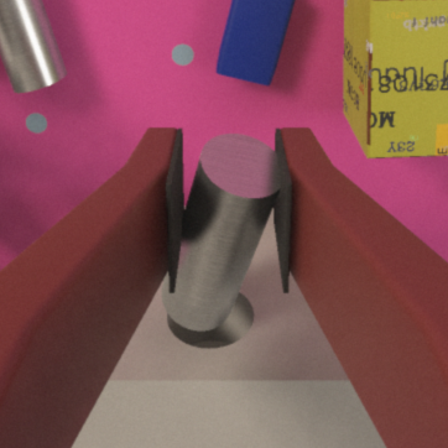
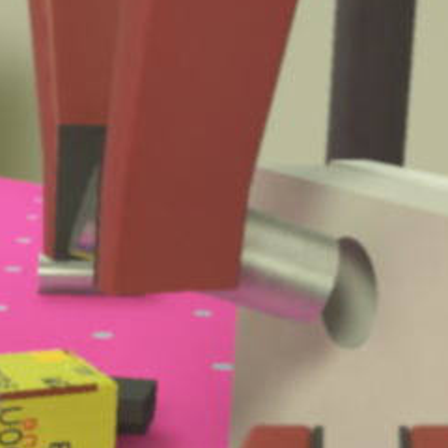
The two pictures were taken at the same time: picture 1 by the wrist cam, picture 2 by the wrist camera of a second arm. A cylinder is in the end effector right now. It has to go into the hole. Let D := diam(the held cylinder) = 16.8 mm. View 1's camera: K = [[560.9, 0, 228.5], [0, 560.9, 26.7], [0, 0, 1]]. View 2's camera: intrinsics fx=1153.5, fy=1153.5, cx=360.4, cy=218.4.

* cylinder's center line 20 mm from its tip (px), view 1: (217, 238)
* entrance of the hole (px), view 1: (210, 314)
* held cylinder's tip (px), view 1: (197, 295)
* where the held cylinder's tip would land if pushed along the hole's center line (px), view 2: (356, 278)
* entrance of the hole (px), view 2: (346, 293)
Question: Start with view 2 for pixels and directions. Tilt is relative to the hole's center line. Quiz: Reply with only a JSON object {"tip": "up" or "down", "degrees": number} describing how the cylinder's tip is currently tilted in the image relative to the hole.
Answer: {"tip": "down", "degrees": 19}
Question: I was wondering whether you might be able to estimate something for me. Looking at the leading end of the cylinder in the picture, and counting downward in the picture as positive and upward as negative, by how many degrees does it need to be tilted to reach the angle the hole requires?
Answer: -19°
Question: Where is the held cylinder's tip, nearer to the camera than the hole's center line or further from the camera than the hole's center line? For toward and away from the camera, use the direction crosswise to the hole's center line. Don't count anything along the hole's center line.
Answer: nearer
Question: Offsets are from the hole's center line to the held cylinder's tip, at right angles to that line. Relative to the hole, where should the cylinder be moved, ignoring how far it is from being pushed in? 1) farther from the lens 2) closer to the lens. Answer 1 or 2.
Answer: 1
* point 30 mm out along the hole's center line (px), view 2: (195, 300)
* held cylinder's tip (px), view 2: (318, 280)
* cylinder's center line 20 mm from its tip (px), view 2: (212, 246)
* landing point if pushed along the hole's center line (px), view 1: (198, 324)
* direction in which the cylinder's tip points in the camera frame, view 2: [0.89, 0.31, 0.34]
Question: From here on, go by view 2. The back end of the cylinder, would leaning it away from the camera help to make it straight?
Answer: No
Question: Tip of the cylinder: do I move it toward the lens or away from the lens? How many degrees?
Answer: Away from the lens, 10°
